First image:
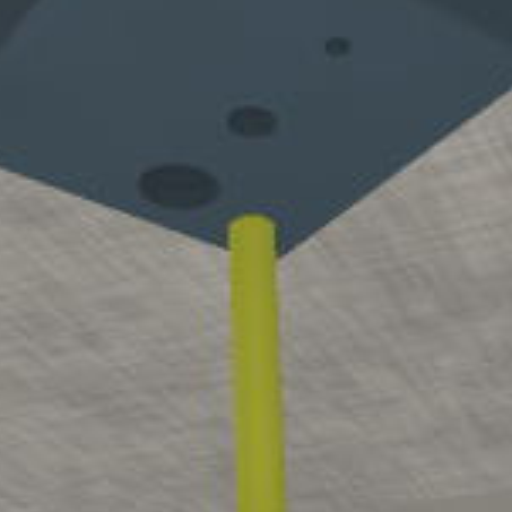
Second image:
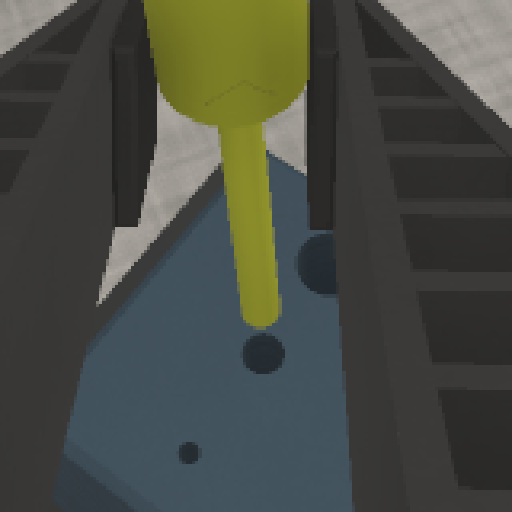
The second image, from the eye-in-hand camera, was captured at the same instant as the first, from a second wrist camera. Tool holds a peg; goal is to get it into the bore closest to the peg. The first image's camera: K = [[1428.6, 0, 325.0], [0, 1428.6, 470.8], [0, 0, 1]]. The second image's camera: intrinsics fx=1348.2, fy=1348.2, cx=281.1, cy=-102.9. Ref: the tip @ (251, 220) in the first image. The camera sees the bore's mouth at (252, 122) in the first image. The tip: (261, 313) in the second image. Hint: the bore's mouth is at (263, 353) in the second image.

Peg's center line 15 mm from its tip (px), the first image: (256, 357)
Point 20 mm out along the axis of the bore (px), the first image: (246, 289)
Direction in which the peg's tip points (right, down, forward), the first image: [-0.05, -0.96, 0.29]
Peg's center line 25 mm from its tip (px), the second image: (247, 193)
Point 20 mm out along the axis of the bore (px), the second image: (263, 282)
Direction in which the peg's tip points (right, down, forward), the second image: [0.05, 0.73, 0.68]
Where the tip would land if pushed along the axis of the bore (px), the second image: (261, 355)
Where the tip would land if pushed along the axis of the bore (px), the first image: (254, 121)

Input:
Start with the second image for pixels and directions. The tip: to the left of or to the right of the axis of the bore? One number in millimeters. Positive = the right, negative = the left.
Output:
0

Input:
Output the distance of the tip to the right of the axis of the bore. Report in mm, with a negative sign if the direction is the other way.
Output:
0

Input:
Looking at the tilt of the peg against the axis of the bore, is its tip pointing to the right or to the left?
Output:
Right

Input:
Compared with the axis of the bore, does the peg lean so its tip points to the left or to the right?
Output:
Right

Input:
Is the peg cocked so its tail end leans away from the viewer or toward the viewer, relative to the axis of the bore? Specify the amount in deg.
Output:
5 degrees away

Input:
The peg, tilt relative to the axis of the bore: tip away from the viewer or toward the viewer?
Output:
Toward
